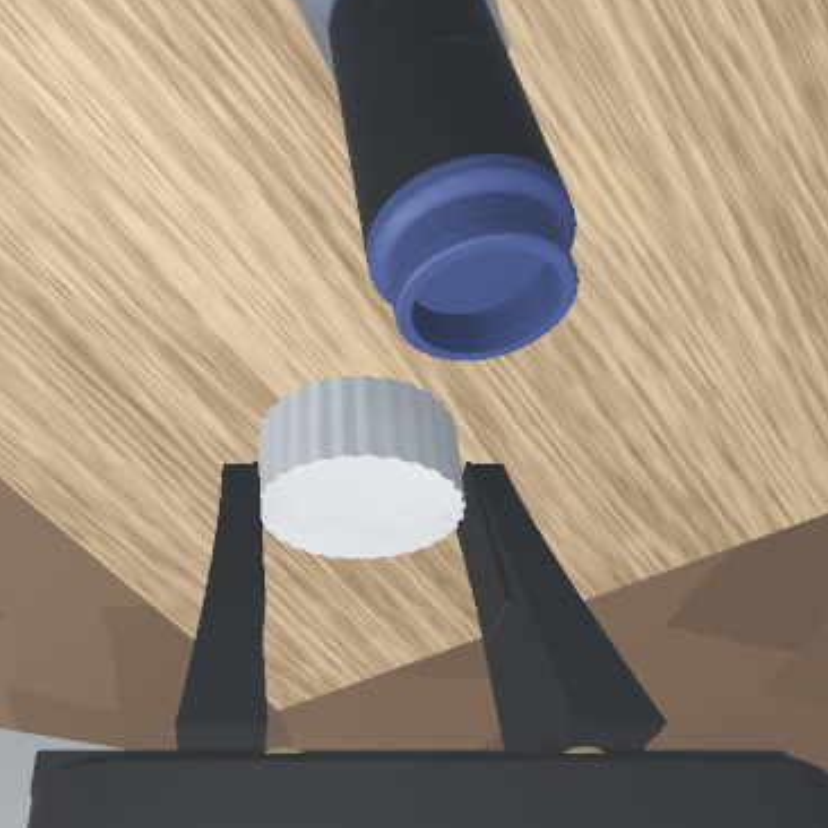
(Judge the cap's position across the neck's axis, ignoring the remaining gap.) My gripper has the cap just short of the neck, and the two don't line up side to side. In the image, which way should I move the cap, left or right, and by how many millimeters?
Right, 25.7 mm
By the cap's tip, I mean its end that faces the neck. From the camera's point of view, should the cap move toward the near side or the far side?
Toward the near side.
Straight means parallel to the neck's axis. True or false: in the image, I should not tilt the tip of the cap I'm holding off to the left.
False
